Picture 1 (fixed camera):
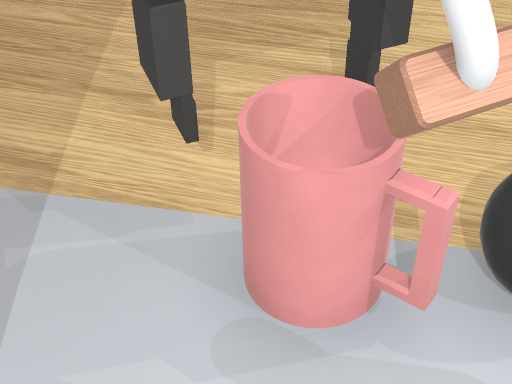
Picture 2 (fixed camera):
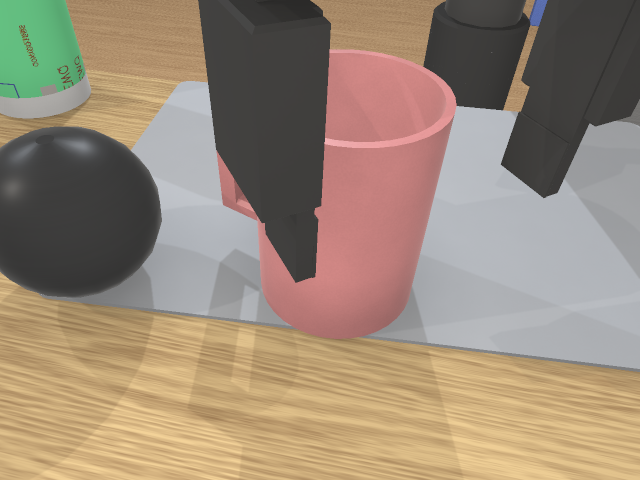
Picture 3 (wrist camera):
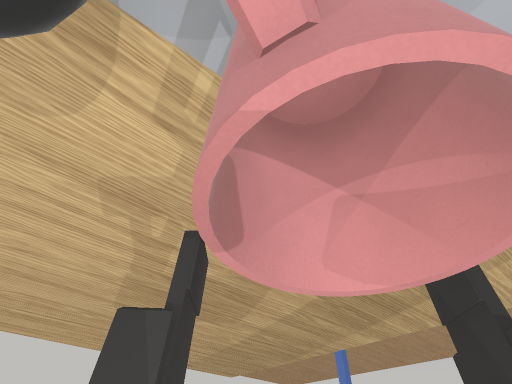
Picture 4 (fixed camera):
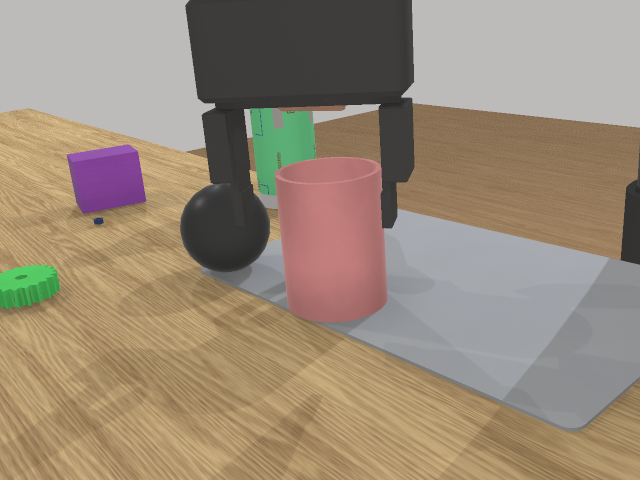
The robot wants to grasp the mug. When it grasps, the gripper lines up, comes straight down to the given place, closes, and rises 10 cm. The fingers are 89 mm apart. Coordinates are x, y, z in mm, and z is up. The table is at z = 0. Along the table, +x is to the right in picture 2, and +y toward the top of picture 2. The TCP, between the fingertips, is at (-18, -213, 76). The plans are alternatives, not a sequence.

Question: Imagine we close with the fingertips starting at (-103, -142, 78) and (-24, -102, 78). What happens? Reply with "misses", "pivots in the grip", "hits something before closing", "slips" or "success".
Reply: success

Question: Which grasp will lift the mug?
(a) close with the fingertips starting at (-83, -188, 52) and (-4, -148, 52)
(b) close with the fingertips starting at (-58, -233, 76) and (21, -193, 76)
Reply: (a)

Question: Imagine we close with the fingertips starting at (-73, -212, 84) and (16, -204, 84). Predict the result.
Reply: It slips out as the fingers close.

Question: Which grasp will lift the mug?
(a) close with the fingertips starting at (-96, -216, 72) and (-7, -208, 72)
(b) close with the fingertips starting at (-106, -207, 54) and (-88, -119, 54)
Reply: (b)

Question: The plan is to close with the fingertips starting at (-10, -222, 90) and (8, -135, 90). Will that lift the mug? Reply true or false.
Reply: false

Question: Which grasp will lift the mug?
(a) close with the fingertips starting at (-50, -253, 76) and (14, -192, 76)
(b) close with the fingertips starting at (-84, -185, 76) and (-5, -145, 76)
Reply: (b)

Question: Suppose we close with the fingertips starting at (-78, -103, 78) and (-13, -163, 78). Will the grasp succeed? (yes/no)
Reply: no

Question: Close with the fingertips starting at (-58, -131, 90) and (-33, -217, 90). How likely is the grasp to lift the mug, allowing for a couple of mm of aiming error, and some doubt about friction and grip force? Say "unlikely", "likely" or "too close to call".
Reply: likely

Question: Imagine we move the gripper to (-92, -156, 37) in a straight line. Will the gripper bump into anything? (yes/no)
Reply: yes

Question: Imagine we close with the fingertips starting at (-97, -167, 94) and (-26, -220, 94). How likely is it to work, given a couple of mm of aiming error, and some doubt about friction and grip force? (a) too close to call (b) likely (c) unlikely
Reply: a

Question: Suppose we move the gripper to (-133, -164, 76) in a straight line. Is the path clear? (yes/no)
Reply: no

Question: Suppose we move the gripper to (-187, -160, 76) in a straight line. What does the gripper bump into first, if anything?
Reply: The mug
